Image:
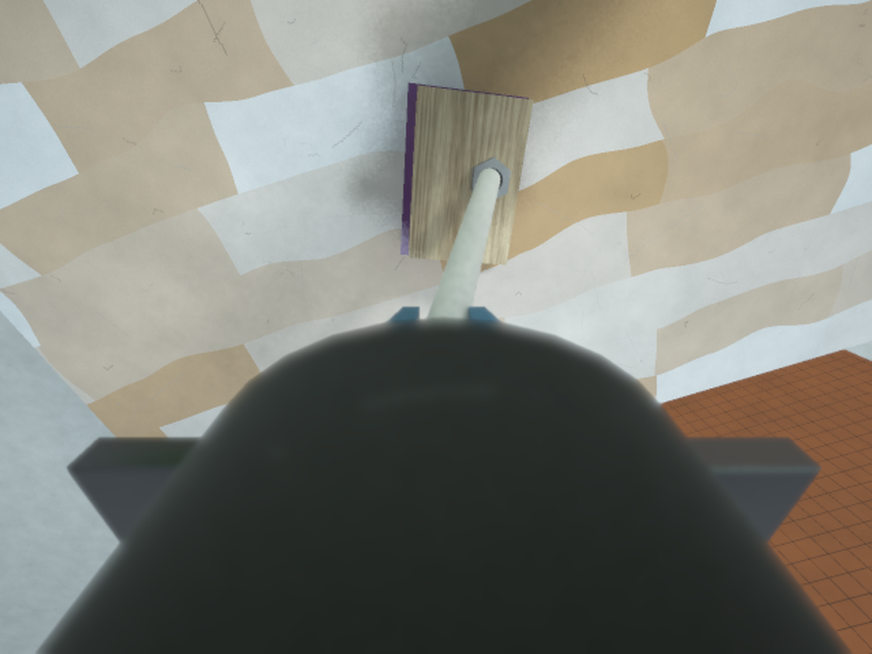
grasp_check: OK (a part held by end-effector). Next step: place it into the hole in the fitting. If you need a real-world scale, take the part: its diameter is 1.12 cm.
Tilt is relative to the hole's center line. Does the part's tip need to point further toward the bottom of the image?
Yes
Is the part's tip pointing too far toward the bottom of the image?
No
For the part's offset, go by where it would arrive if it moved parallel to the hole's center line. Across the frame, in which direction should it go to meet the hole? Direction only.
right
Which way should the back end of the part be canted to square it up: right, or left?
It should be canted right.
